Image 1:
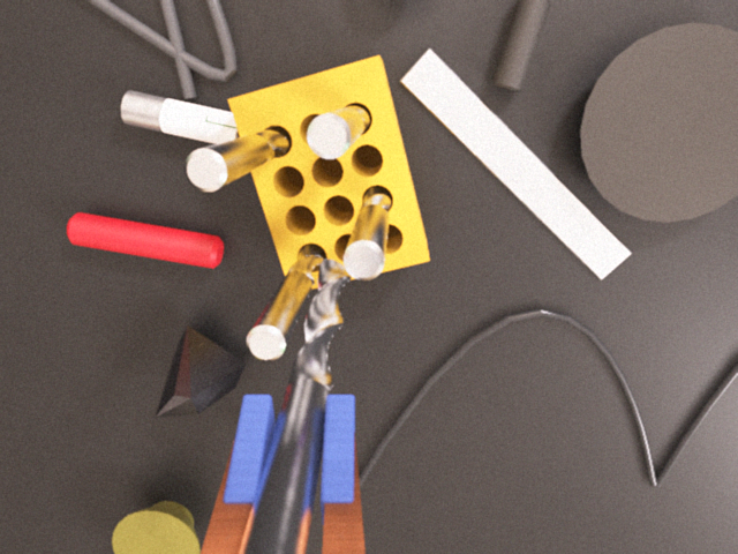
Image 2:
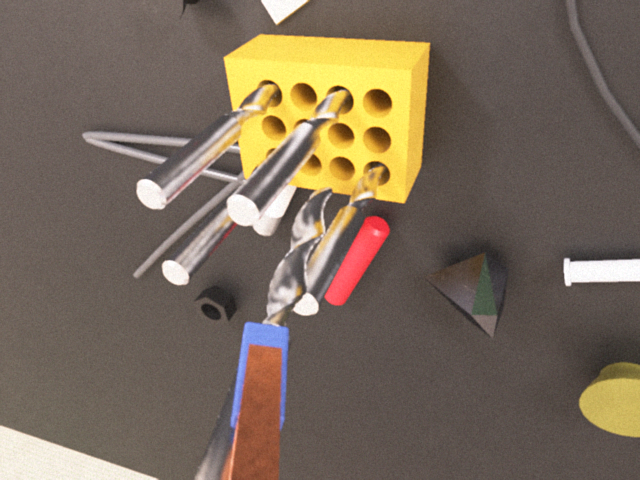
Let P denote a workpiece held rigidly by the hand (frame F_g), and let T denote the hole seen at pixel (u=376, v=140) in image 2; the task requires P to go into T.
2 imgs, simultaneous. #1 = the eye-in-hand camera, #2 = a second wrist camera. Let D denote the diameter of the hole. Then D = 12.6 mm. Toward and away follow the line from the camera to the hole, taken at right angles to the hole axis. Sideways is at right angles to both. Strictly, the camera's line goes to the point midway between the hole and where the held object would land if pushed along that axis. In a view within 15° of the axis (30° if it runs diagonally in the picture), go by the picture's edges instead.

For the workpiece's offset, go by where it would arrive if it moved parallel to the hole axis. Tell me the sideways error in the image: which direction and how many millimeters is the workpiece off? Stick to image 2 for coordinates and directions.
Left, 6 mm
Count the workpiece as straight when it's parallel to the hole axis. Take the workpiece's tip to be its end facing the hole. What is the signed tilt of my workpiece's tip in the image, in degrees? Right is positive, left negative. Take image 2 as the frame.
-9°
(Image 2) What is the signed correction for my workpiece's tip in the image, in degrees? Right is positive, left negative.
9°
